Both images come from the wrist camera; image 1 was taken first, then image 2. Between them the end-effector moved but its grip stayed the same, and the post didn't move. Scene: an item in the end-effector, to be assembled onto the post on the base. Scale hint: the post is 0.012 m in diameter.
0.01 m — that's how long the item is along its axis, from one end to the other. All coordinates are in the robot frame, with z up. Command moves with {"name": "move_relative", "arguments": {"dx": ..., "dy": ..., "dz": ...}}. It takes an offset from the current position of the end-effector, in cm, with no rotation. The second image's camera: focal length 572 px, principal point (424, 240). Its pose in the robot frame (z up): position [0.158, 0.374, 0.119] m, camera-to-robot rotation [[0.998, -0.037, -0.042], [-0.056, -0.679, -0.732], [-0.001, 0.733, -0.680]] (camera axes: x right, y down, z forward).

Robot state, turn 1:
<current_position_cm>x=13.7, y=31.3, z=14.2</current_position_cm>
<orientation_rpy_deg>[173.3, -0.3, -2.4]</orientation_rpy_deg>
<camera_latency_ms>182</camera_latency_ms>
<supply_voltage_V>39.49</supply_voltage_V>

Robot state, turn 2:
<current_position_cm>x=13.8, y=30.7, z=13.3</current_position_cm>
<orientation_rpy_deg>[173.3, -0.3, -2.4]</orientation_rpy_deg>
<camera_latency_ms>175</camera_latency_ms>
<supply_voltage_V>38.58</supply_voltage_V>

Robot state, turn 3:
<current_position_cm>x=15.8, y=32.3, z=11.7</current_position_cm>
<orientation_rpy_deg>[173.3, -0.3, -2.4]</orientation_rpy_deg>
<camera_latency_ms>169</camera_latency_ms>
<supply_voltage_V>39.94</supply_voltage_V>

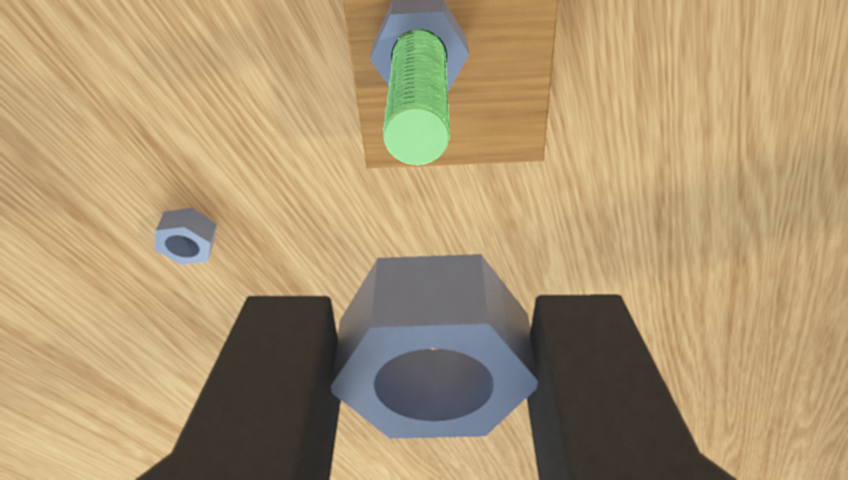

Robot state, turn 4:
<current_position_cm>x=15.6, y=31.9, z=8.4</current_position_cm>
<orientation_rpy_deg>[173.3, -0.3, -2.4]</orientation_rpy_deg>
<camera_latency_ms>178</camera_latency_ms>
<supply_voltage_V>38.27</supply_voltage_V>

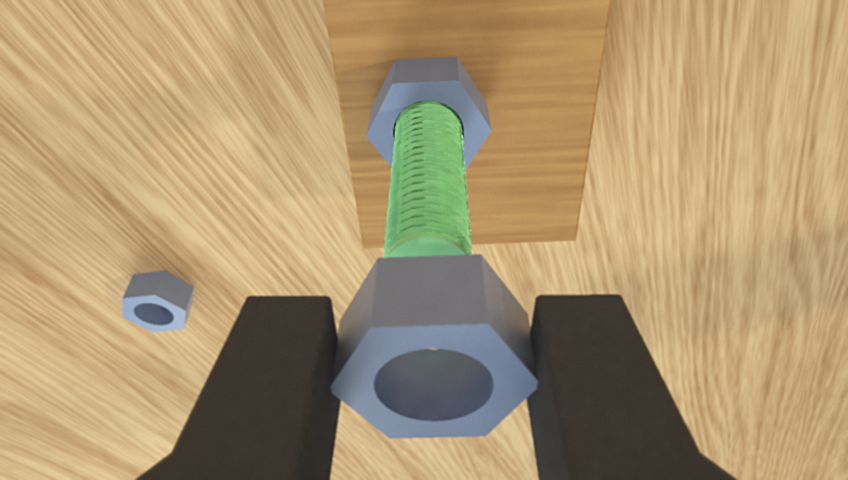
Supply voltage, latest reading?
38.27 V
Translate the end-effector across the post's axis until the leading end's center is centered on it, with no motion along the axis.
{"name": "move_relative", "arguments": {"dx": -0.1, "dy": 0.0, "dz": 0.0}}
